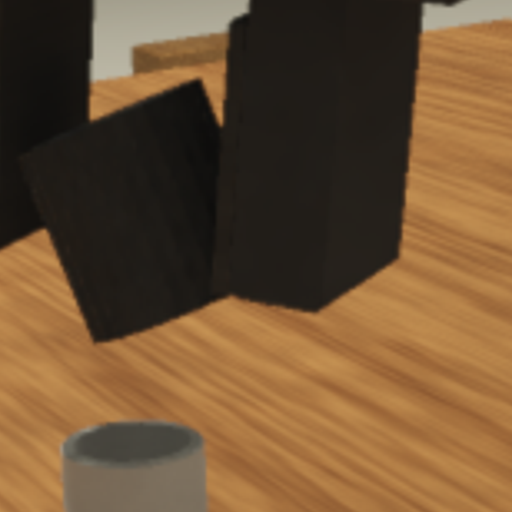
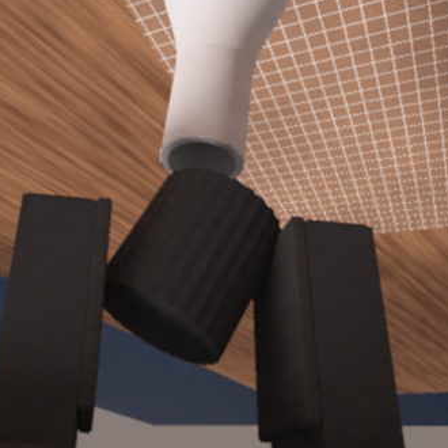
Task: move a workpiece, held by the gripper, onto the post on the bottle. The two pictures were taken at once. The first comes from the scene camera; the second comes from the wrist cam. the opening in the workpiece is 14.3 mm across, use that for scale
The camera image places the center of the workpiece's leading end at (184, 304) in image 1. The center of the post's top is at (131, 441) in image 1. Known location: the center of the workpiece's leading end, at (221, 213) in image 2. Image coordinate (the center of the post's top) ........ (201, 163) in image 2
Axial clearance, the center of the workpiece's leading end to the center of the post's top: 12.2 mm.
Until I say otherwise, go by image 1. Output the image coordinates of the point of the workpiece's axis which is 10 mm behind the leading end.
(144, 207)
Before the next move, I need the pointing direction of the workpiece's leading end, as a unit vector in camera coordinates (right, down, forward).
[0.40, 0.91, 0.13]
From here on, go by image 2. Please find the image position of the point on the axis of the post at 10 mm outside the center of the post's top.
(194, 216)
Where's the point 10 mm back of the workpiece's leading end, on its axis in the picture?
(188, 268)
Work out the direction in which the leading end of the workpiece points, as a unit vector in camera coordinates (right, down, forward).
[0.49, -0.76, 0.42]
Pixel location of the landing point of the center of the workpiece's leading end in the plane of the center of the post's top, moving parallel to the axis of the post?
(229, 145)
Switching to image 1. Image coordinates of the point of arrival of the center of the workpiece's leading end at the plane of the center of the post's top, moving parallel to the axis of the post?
(190, 425)
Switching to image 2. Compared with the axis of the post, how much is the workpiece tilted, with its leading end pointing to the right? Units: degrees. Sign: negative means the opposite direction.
21
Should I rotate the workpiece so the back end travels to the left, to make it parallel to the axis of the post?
no
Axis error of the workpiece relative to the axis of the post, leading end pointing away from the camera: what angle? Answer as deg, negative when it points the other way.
2
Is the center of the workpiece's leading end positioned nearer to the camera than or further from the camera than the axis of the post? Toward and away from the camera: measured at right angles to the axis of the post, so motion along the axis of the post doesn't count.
nearer
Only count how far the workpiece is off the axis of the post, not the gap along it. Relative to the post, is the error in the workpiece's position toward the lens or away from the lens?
Toward the lens
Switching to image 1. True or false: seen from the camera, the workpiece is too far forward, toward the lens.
False
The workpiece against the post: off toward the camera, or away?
away
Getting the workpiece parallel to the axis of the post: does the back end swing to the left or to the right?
right
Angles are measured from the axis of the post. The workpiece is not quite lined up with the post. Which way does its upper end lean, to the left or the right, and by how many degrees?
To the left, 19°
